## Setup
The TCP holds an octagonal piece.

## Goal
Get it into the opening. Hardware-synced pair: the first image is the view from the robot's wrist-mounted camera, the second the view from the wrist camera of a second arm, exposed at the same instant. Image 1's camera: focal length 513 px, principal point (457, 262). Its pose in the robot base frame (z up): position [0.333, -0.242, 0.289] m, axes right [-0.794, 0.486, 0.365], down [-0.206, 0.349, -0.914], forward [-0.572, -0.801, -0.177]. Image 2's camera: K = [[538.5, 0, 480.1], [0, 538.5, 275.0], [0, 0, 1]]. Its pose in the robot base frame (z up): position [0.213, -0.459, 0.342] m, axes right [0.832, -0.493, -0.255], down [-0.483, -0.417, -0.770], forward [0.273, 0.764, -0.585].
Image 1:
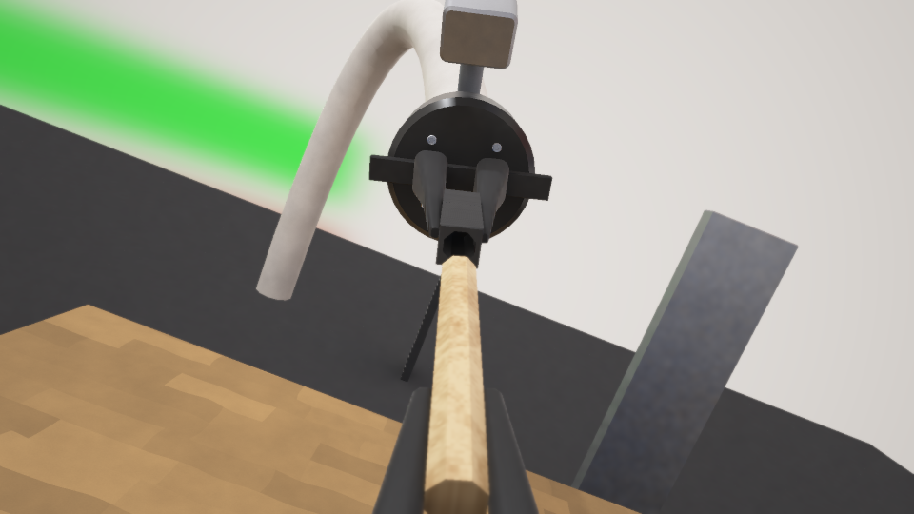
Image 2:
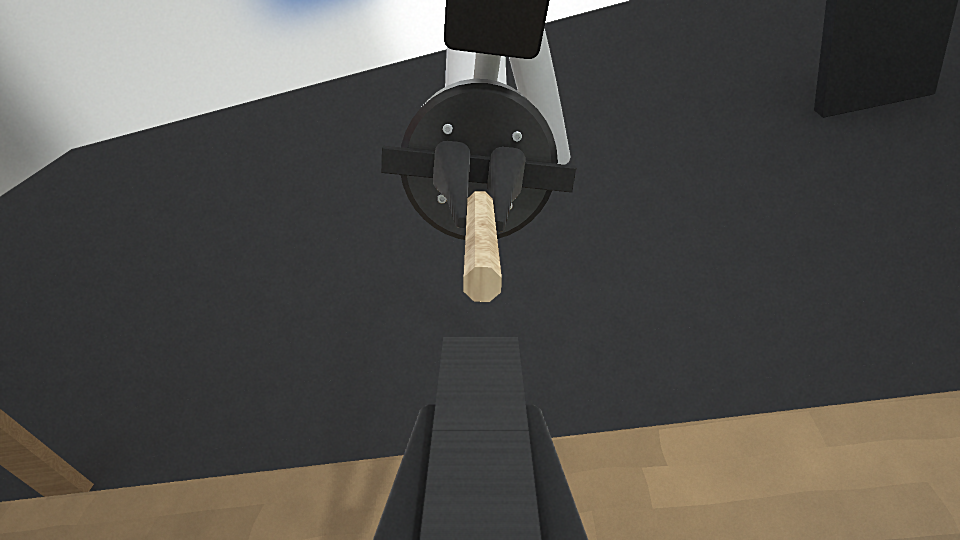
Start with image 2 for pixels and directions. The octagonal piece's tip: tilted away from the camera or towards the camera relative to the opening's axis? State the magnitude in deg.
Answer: towards, 3°
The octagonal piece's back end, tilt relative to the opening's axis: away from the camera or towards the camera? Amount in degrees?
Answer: away, 3°
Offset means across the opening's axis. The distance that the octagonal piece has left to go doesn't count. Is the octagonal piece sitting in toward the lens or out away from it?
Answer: in
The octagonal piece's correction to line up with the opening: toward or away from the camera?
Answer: Away
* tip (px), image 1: (458, 271)
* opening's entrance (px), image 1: (459, 247)
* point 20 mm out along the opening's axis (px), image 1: (458, 270)
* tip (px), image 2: (482, 284)
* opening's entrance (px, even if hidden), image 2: (480, 366)
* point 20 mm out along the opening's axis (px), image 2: (480, 317)
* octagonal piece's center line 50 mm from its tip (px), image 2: (480, 224)
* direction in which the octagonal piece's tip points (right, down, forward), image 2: [0.01, 0.39, -0.92]
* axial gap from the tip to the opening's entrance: 29.6 mm
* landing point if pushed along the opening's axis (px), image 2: (482, 350)
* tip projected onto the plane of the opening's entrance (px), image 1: (459, 236)
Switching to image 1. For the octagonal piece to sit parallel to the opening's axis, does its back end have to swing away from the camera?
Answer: no
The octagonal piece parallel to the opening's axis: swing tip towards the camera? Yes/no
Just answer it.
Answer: no
